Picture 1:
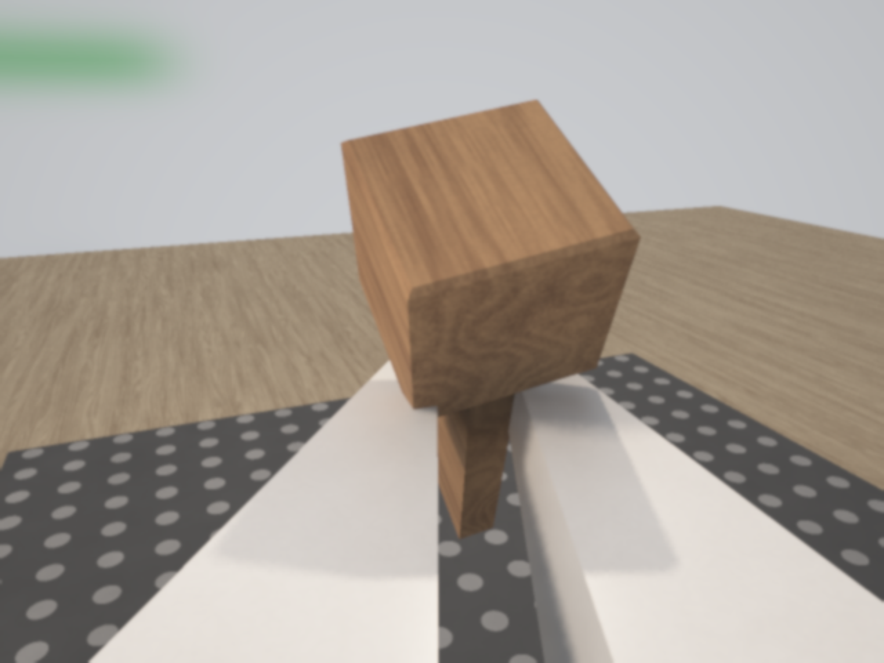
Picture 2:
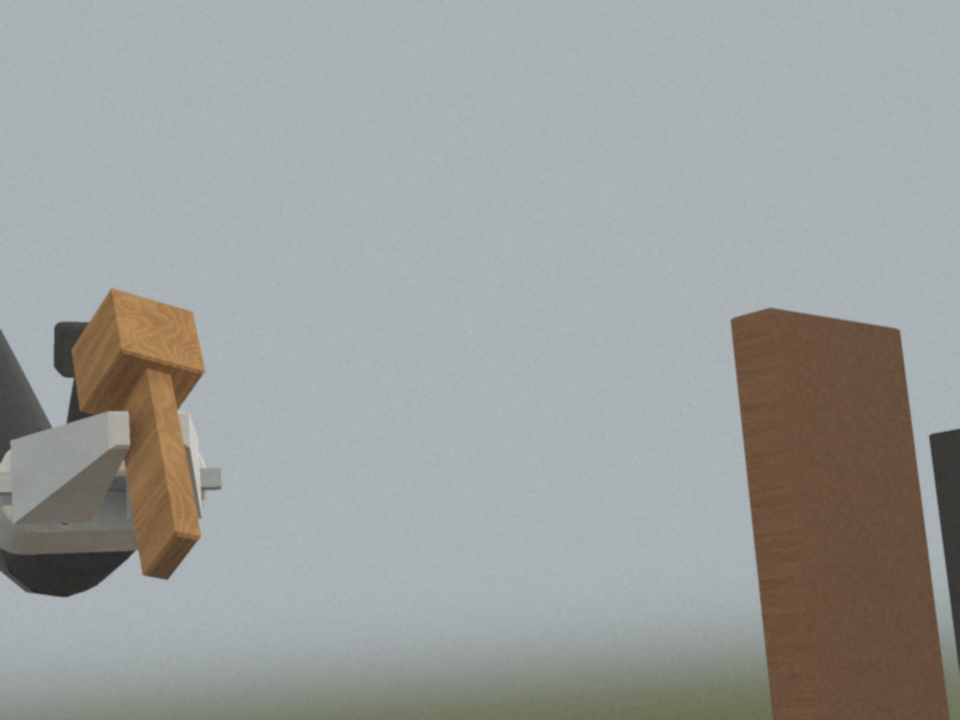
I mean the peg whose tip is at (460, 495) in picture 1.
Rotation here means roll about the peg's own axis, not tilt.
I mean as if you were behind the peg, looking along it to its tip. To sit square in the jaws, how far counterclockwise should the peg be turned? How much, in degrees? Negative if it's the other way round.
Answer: -19
